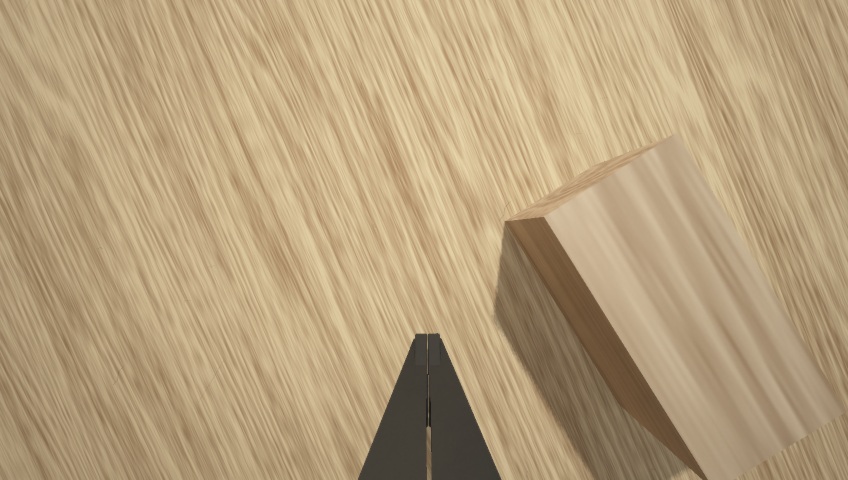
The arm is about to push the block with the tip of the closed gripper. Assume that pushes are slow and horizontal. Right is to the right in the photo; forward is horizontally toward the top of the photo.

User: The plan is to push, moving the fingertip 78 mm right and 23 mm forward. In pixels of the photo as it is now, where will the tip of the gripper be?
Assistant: (614, 293)

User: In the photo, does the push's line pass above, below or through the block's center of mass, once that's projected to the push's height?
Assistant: Through it

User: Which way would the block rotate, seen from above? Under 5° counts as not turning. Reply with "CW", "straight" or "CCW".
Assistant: straight

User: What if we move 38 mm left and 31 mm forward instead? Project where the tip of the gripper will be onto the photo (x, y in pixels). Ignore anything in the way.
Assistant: (336, 274)
